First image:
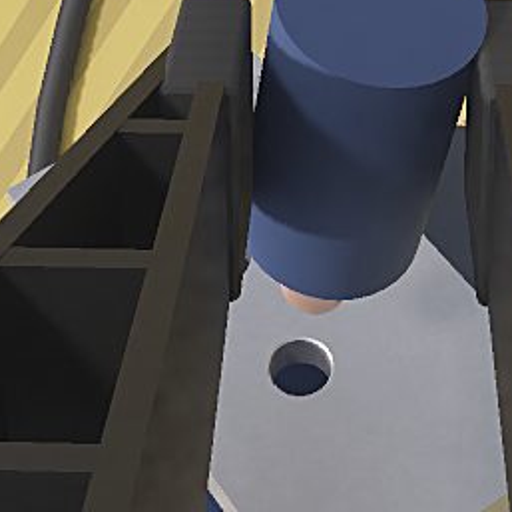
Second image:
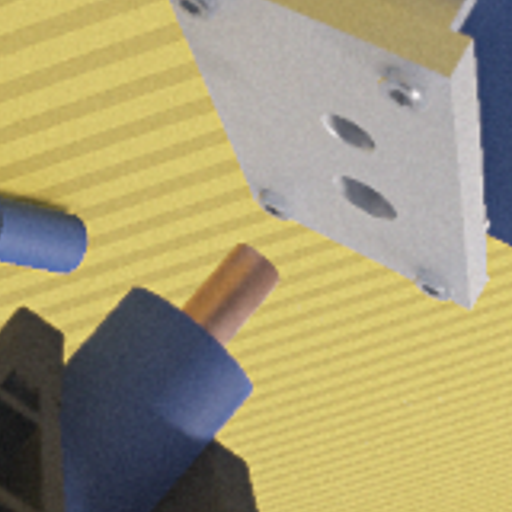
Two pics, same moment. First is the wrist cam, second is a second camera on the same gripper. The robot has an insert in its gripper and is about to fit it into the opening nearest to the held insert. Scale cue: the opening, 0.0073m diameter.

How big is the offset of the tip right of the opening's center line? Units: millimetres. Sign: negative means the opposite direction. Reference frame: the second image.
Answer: -1.0
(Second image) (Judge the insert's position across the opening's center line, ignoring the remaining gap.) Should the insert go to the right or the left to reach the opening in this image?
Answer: The right
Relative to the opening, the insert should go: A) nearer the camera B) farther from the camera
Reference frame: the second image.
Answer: B
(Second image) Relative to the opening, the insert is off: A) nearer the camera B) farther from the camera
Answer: A
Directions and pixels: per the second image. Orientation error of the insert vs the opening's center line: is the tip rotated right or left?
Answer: Right
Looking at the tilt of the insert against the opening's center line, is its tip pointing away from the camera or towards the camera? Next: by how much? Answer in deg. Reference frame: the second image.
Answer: Away, 3°
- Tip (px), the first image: (313, 287)
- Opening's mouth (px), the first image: (300, 366)
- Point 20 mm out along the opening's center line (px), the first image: (296, 269)
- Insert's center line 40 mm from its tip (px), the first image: (372, 42)
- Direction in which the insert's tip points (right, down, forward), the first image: [-0.11, 0.69, 0.71]
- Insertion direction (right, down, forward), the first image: [0.04, 0.70, 0.71]
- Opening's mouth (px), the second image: (348, 133)
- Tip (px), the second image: (258, 262)
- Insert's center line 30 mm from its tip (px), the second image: (91, 454)
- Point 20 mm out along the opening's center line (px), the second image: (266, 265)
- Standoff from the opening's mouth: 21.0 mm
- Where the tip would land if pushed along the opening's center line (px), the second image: (347, 120)
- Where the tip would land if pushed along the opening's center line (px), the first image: (315, 389)
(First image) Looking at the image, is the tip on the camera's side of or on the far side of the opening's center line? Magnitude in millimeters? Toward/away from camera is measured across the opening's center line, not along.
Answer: Camera's side, 3.0 mm
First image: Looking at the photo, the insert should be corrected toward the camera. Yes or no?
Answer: No
